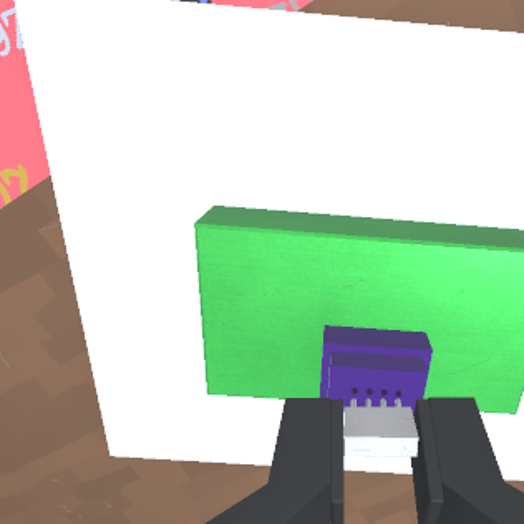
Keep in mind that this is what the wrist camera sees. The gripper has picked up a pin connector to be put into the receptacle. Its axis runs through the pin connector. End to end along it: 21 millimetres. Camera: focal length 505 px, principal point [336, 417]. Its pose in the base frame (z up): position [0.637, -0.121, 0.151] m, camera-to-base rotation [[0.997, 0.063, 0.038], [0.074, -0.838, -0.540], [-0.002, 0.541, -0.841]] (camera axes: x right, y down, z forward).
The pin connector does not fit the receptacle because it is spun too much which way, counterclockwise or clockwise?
counterclockwise
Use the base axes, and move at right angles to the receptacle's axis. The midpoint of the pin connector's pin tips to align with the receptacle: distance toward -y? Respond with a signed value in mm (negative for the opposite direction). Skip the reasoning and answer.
-2.3
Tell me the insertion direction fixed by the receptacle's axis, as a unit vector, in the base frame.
[0.00, 0.00, -1.00]
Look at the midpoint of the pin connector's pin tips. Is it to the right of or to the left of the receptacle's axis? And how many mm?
0.5 mm left
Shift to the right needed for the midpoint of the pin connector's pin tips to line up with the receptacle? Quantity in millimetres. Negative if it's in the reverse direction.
+0.5
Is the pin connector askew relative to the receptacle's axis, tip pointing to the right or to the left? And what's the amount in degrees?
0°
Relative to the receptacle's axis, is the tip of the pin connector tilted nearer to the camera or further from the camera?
Further
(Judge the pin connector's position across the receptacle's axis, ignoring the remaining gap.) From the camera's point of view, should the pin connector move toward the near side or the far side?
Toward the near side.
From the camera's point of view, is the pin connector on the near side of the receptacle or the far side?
The far side.
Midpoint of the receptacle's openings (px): [376, 392]
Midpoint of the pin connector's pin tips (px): [375, 401]
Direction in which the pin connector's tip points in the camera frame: [0.02, -0.46, 0.89]
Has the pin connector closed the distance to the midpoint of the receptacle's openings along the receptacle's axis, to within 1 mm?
Yes
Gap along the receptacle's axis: 0.3 mm
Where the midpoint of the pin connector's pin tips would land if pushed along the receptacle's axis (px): [375, 400]
